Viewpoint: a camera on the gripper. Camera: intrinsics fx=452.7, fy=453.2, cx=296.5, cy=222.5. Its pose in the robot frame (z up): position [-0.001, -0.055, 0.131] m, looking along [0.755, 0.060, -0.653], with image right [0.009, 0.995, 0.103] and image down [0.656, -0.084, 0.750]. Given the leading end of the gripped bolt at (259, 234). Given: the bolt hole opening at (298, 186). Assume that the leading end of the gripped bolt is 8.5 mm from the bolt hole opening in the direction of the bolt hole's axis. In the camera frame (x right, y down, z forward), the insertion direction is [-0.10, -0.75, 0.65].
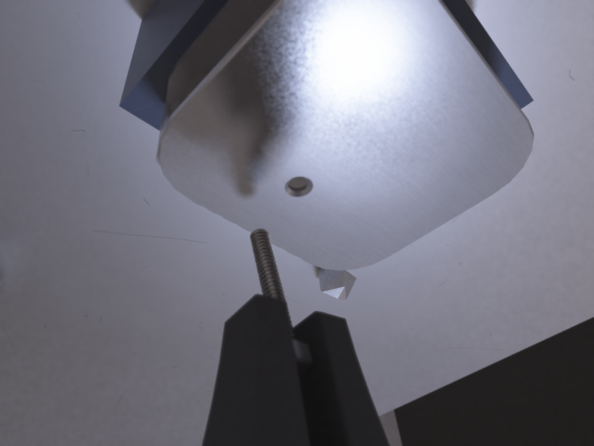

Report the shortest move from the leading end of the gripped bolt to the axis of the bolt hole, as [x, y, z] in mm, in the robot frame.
[-4.5, 9.2, 0.0]
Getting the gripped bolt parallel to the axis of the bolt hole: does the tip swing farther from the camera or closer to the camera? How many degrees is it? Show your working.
If it were straight, the gripped bolt would be seen about 50° from end-on
It's seen about 46° from end-on
Its tail end leans 50 - 46 = 4° closer to the camera, so its tip points farther from the camera
Final answer: closer, 4°
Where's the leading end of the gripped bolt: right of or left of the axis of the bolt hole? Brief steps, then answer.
Tip at (259, 234), bolt hole at (298, 186)
Gap along the axis ≈ 8.5 mm
Pushed straight in, it lands at (257, 204)
Its miss has a component of 43.4 px left
Scale that way ≈ 4.66 px/mm
Offset = 43.4 / 4.66 = 9.3 mm
Final answer: left
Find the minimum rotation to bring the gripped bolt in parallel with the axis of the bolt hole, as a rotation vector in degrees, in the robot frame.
[7, 4, 0]
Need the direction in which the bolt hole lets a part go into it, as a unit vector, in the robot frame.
[0.00, 0.00, -1.00]
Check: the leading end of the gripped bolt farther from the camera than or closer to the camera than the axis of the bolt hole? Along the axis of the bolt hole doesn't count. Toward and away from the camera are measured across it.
farther
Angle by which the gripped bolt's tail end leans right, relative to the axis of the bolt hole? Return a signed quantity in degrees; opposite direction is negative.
7
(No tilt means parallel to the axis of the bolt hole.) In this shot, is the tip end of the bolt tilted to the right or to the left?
It's tilted to the left.
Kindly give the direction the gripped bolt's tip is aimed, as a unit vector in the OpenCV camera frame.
[-0.23, -0.69, 0.69]
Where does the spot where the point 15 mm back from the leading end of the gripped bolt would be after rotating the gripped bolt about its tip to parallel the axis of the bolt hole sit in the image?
(263, 297)
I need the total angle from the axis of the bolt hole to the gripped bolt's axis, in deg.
8°
